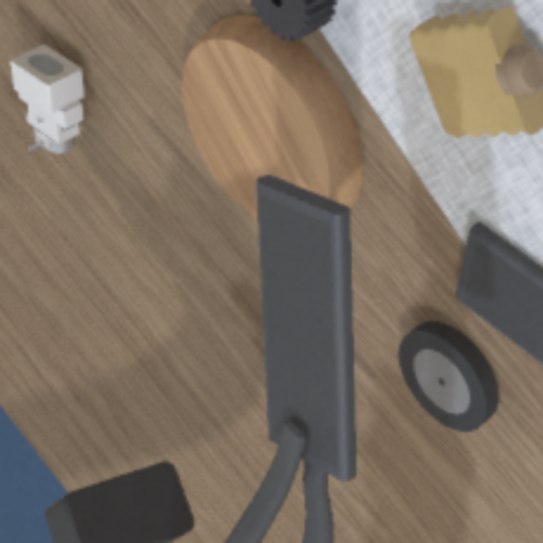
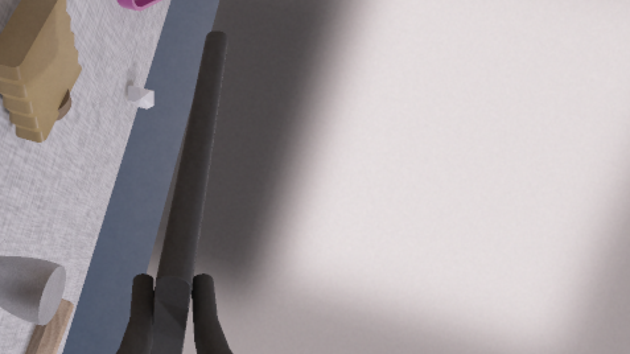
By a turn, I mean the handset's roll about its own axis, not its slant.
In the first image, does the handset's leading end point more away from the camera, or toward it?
Toward

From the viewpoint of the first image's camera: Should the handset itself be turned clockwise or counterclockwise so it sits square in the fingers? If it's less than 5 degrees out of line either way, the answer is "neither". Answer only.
neither
